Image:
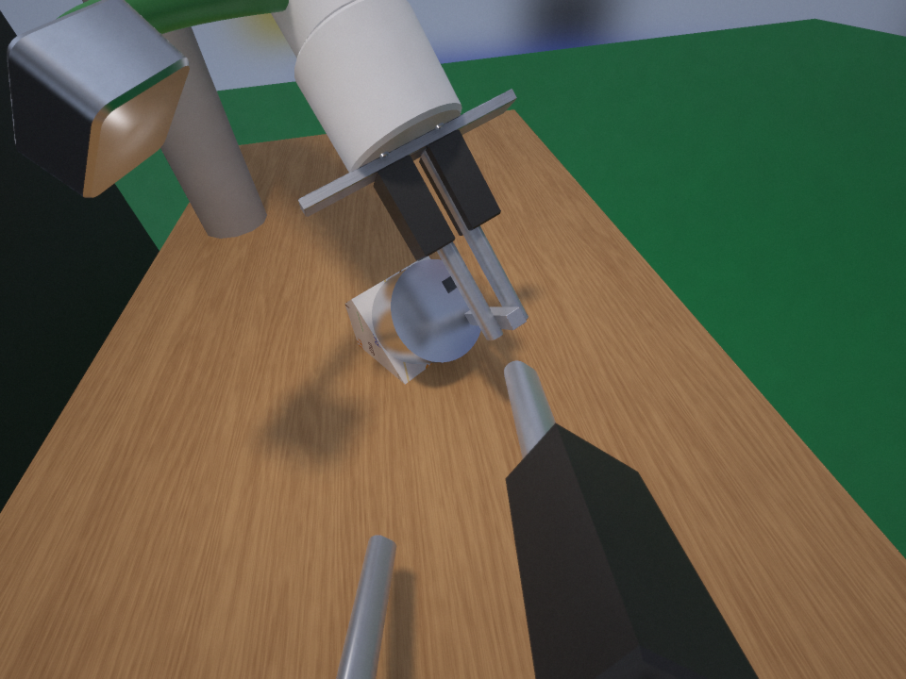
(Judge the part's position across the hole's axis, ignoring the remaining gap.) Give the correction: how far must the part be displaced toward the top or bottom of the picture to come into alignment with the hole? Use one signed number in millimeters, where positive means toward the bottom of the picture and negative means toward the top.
-26.3 mm
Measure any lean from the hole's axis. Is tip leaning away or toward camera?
away
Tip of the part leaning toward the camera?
No
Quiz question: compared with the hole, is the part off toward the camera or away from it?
Away from it
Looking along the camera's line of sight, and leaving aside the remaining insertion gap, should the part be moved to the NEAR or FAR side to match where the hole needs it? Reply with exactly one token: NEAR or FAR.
NEAR
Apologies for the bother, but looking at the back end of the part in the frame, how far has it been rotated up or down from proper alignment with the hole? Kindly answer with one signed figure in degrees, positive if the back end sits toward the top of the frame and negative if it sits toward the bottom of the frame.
-5°
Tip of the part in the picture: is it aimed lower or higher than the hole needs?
higher
